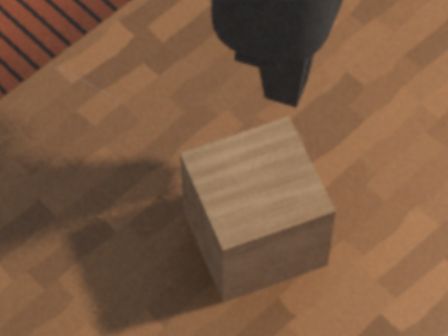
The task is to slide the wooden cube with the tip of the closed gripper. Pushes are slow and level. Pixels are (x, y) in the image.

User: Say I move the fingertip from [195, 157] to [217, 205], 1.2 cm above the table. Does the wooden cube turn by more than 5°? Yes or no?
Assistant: Yes
